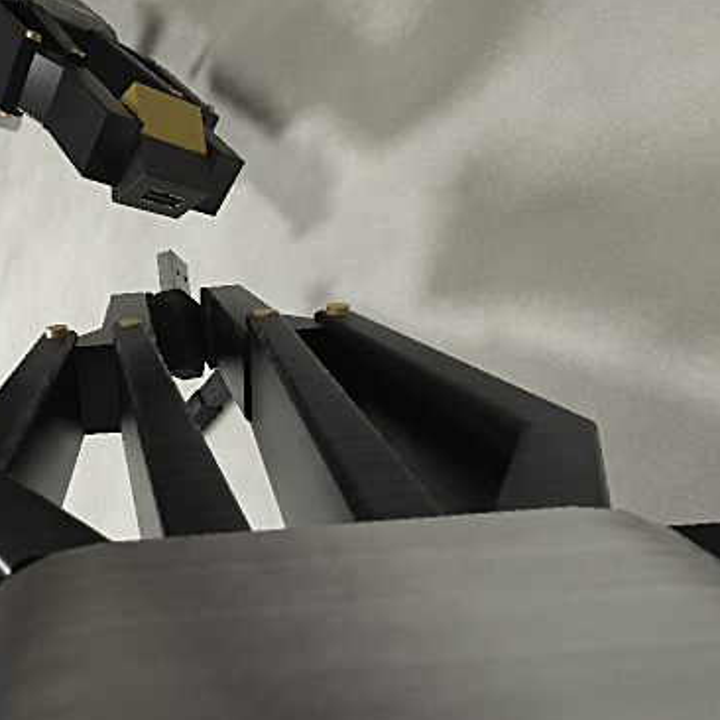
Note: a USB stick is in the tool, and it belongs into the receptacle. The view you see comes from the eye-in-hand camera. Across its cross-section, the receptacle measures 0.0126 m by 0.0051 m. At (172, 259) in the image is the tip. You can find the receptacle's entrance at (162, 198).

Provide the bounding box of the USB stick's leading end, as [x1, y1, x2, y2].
[156, 249, 187, 268]
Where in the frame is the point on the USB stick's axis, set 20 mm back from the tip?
(179, 326)
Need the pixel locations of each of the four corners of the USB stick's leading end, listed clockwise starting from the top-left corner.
(156, 253), (171, 249), (187, 264), (173, 268)
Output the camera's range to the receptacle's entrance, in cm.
18.2 cm
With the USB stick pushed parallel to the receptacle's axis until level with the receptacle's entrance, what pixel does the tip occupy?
(165, 200)
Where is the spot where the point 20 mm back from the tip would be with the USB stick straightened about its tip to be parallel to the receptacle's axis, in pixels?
(179, 326)
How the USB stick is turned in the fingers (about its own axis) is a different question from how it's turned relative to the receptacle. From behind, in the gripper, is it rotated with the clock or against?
against
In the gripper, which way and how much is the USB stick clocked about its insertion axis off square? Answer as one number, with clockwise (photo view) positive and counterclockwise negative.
-26°
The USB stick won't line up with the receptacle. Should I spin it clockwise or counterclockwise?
Spin it 30° counterclockwise.
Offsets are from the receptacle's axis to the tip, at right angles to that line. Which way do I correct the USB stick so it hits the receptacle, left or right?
left
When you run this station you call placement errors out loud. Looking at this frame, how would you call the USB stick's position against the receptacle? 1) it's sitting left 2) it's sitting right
2
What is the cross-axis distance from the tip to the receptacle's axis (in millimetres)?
1.5
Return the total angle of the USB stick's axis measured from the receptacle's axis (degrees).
0
